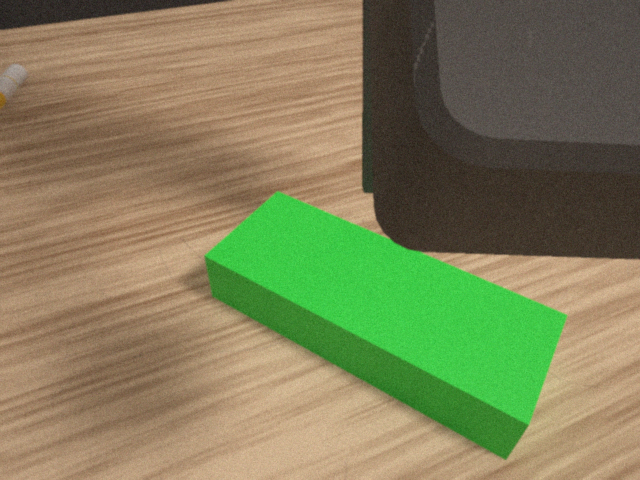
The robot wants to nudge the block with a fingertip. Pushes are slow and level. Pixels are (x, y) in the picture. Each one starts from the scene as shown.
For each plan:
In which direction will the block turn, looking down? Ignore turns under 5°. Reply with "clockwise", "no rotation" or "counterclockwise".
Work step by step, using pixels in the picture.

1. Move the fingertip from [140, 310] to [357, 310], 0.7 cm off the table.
Center of mass: [374, 304]
Looking along the push, its line passes 0.1 cm left of the center of mass.
The fingertip meets that side 57° from head-on, so it slides along it, and the force ends up left of the center of mass.
That turns it clockwise.
Answer: clockwise

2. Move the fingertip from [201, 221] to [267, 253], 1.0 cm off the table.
Center of mass: [374, 304]
The line of the push goes through the center of mass.
That leaves almost no lever to turn it.
Answer: no rotation

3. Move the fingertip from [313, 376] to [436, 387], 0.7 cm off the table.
Center of mass: [374, 304]
Looking along the push, its line passes 2.7 cm right of the center of mass.
Pushing on the right turns it counterclockwise.
Answer: counterclockwise

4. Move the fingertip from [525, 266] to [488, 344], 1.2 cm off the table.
Center of mass: [374, 304]
Looking along the push, its line passes 3.8 cm left of the center of mass.
Pushing on the left turns it clockwise.
Answer: clockwise

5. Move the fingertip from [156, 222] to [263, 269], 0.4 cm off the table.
Center of mass: [374, 304]
The line of the push goes through the center of mass.
That leaves almost no lever to turn it.
Answer: no rotation
